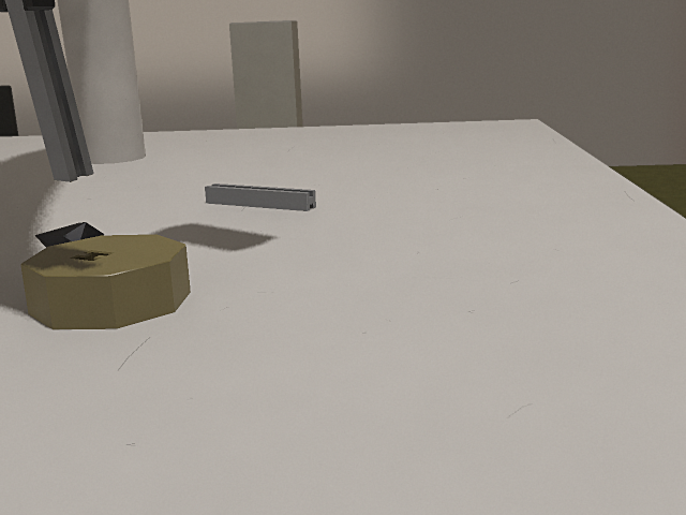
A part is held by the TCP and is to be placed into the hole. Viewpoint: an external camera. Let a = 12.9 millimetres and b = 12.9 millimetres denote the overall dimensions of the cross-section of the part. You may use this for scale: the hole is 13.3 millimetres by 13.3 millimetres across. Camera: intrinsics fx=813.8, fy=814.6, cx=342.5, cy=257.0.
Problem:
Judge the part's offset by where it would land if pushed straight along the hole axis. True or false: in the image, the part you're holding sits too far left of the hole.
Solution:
True
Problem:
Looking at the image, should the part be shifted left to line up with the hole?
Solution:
No
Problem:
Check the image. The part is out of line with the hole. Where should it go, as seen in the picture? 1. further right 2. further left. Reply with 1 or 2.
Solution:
1
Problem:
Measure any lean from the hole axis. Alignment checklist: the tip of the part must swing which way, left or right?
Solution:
left
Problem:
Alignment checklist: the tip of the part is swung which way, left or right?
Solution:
right
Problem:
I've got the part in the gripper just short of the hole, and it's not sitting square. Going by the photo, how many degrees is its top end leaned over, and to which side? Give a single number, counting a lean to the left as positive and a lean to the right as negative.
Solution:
7°
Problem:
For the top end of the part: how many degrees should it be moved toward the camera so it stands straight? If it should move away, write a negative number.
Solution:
-3°
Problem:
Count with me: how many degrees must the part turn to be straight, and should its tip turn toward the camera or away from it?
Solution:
3 degrees, toward the camera.
